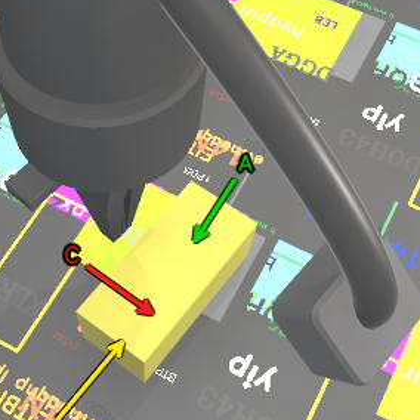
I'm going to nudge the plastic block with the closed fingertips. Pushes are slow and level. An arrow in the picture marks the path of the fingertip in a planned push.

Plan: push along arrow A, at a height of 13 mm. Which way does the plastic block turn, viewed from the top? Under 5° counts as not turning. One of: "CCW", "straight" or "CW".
straight
